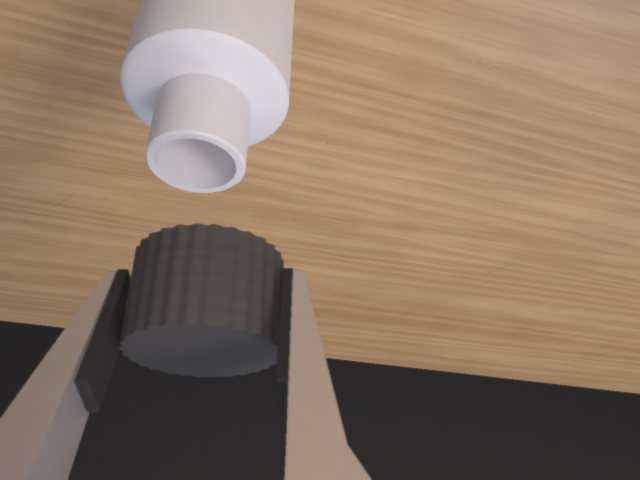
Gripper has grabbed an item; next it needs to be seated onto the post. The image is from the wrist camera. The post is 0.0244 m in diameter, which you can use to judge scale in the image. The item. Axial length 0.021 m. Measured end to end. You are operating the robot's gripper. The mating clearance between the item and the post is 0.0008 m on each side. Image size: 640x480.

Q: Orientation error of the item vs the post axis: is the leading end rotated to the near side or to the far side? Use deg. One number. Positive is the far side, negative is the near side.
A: -0.3
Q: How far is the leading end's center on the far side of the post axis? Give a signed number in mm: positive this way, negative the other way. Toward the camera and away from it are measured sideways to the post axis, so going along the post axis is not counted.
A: -3.2
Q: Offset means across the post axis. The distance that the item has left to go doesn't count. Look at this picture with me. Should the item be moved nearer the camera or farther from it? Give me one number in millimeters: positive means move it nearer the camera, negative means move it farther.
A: -3.2 mm
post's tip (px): (195, 165)
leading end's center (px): (210, 261)
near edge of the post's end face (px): (198, 134)
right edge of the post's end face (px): (242, 172)
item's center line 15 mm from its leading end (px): (204, 326)
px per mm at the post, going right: 4.2
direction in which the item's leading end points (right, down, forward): [-0.01, -0.86, 0.50]
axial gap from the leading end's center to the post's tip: 27.8 mm
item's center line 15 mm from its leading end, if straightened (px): (202, 325)
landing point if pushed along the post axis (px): (223, 161)
